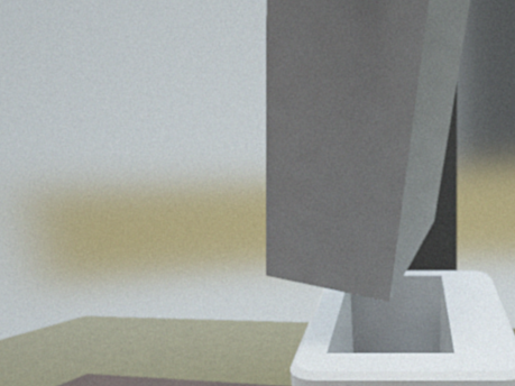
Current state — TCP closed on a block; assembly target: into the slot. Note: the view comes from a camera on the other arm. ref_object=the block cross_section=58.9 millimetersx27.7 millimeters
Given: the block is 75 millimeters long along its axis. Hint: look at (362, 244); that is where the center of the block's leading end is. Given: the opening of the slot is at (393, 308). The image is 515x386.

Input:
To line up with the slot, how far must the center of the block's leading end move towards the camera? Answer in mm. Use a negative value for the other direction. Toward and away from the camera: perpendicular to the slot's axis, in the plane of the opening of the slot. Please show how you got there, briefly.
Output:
Leading end at (362, 244), slot at (393, 308)
Gap along the axis ≈ 17.6 mm
Pushed straight in, it lands at (364, 310)
Its miss has a component of 1.8 px closer to the camera
Scale that way ≈ 1.27 px/mm
Offset = 1.8 / 1.27 = 1.4 mm
Final answer: -1.4
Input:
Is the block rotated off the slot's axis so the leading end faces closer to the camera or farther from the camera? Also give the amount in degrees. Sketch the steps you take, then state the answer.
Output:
If it were straight, the block would be seen about 76° from end-on
It's seen about 70° from end-on
Its back end leans 76 - 70 = 6° closer to the camera, so its leading end points farther from the camera
Final answer: Farther, 6 degrees
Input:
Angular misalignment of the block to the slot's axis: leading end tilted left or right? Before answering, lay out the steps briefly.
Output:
Leading end at (362, 244)
30 mm back along its center line: (374, 117)
If it were straight, that would be at (357, 114)
The difference has a component of 17.2 px right
At about 4.37 px/mm, that's 17.2 / 4.37 = 3.9 mm
Its back end leans asin(3.9 / 30) = 7° that way, so its leading end points left
Final answer: Left
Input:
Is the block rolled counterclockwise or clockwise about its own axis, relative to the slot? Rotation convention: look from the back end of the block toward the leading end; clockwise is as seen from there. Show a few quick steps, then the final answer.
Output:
Across its leading end, its midline runs from (310, 234) to (415, 255)
Matched to the slot, that would run from (308, 237) to (416, 251)
So it's rolled about 11° clockwise
Final answer: Clockwise
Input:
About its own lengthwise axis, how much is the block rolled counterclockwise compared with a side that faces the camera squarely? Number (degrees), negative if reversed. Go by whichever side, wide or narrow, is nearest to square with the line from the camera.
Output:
-13
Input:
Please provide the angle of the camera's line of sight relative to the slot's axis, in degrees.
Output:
70 degrees
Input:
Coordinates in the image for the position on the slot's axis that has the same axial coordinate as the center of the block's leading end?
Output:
(392, 242)
